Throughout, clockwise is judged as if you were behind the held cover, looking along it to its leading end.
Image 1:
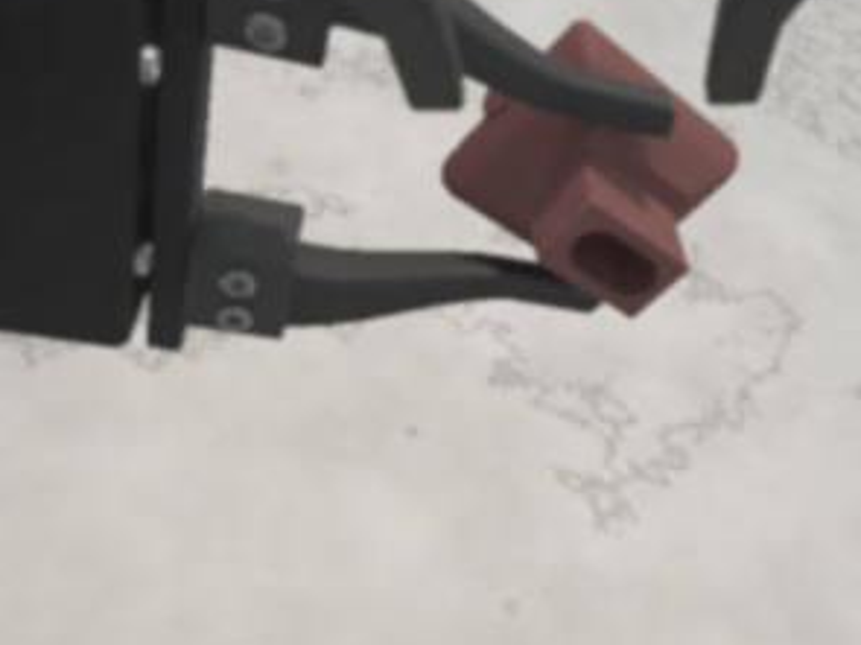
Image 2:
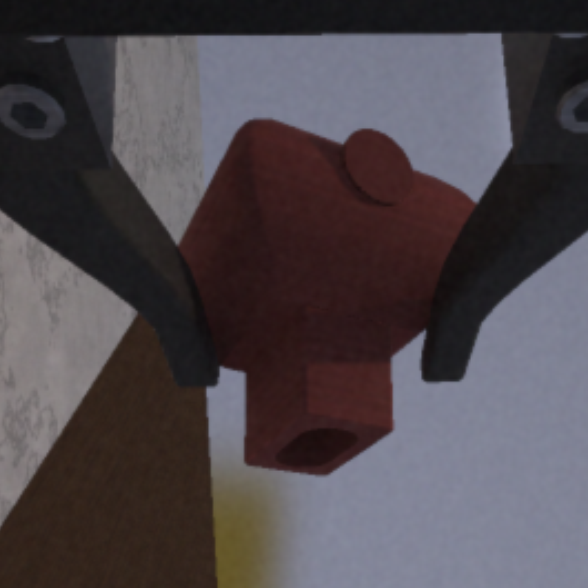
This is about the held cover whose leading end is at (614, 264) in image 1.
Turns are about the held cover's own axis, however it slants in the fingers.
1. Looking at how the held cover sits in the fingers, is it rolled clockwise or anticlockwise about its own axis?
Anticlockwise

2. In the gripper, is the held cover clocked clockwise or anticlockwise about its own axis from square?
Anticlockwise

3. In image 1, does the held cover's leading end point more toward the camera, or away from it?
Toward

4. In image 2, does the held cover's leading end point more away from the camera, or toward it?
Toward
